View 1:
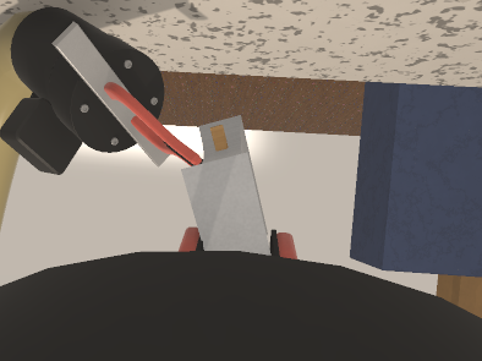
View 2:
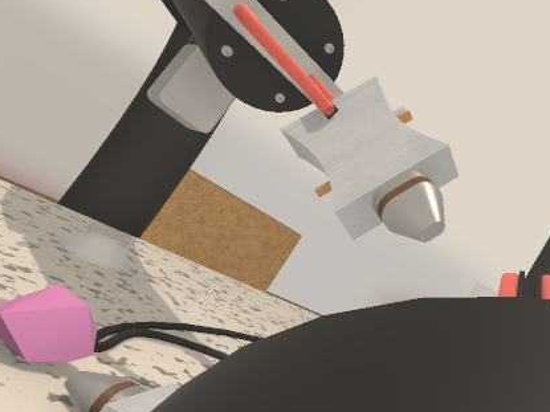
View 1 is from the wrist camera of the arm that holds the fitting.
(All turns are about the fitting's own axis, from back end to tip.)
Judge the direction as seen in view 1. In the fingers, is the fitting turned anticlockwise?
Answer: Yes
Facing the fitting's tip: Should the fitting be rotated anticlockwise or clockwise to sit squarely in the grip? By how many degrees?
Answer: Anticlockwise, 17 deg
